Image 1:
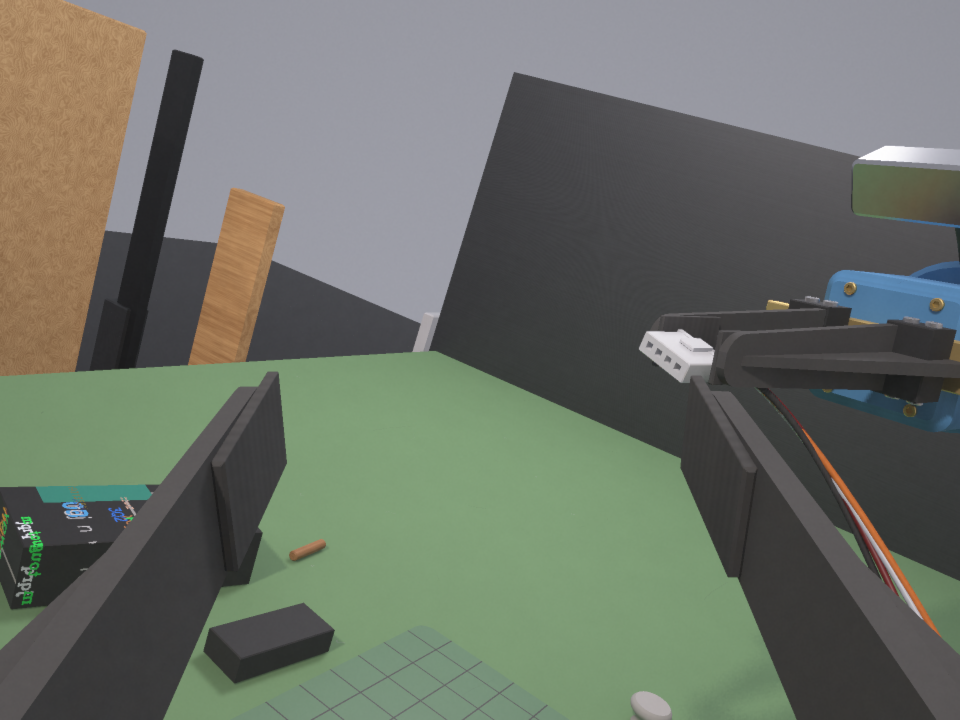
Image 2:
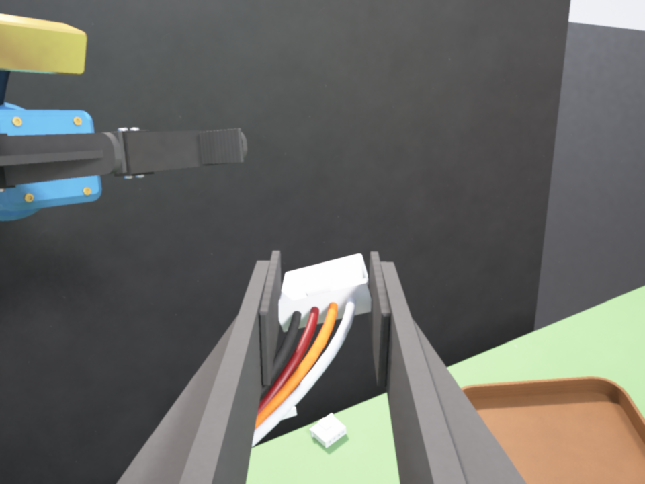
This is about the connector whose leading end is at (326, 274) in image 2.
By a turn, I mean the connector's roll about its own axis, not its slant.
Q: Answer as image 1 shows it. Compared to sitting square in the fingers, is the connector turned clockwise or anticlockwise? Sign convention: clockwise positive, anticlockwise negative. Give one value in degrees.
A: +16.9
